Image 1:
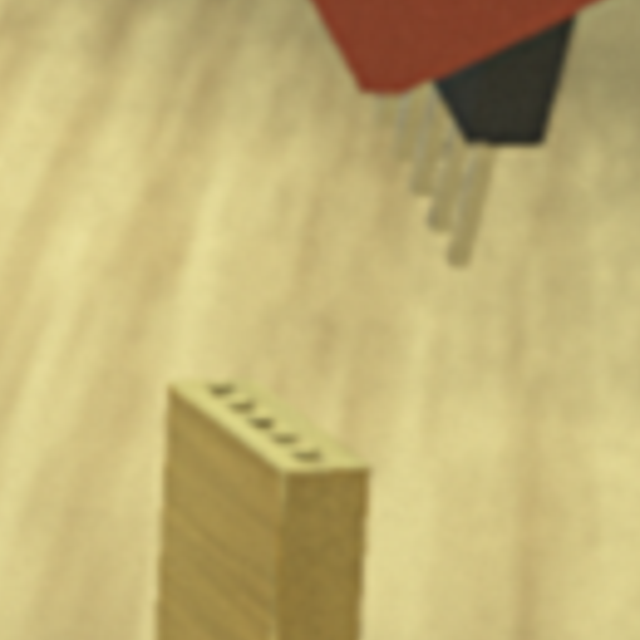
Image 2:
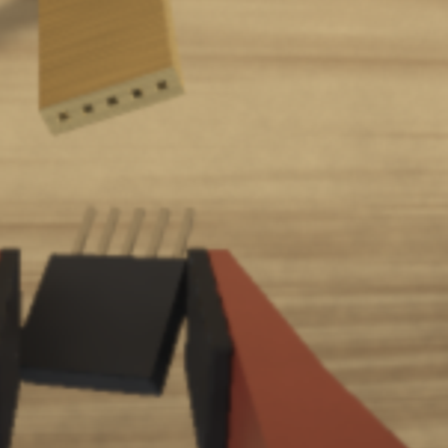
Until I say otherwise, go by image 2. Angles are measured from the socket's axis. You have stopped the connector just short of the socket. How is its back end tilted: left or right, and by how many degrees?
Left, 20°
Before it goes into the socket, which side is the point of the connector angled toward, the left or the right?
It's angled toward the right.
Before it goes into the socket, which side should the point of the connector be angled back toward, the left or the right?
It should be angled back toward the left.
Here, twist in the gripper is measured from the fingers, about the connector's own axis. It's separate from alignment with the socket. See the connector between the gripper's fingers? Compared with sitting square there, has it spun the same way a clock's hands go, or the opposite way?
It has spun the opposite way to a clock's hands, by 20°.
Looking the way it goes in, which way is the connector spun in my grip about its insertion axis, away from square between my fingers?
Counterclockwise
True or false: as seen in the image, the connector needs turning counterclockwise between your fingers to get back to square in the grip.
False
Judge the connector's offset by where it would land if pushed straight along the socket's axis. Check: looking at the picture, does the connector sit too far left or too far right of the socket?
Too far right
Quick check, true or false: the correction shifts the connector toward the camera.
True
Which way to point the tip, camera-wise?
Away from the camera.
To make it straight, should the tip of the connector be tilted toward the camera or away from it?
The tip should be tilted 7° away from the camera.
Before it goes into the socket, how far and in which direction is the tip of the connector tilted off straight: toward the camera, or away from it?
7° toward the camera
